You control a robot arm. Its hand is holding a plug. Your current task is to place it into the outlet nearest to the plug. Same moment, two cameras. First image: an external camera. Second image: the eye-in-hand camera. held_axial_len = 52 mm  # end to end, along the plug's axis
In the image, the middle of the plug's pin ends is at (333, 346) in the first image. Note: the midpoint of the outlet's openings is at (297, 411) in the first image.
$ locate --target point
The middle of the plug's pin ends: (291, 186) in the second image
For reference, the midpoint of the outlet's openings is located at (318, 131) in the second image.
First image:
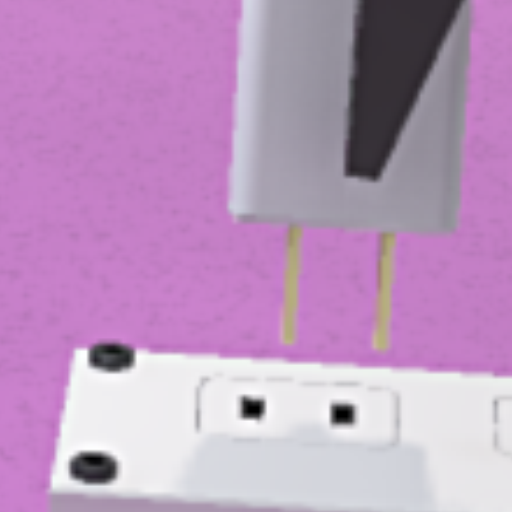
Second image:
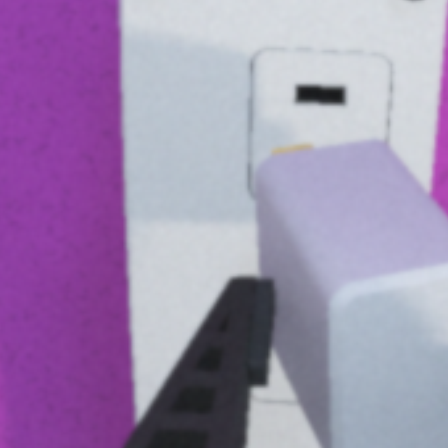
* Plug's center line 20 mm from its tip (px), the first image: (343, 201)
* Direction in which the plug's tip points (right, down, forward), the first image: [-0.06, 1.00, 0.01]
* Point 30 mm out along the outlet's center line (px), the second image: (312, 222)
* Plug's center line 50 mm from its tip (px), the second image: (408, 374)
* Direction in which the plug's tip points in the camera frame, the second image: [-0.33, -0.43, 0.84]
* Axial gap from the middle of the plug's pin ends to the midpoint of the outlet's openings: 11.4 mm
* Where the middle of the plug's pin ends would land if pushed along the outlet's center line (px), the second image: (295, 153)
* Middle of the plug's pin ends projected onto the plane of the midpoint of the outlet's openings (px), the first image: (328, 423)
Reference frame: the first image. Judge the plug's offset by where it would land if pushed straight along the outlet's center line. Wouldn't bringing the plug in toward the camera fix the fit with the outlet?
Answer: No
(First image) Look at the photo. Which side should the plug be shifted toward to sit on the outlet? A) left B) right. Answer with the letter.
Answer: A
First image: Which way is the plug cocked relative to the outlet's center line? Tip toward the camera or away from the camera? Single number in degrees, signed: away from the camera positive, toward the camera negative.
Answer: -19
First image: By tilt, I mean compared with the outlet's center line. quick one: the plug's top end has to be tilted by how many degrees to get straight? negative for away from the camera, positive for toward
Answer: +19°
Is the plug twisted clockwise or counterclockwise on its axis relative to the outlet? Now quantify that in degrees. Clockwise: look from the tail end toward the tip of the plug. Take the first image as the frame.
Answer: Counterclockwise, 4°
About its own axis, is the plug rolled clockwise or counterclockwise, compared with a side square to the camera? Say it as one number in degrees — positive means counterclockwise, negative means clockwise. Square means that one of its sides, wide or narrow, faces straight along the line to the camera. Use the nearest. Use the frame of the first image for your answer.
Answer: 5
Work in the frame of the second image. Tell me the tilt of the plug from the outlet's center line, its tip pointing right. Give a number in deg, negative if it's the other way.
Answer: -19
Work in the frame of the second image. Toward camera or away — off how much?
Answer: 4.4 mm away from the camera.
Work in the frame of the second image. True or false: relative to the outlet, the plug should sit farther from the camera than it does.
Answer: False
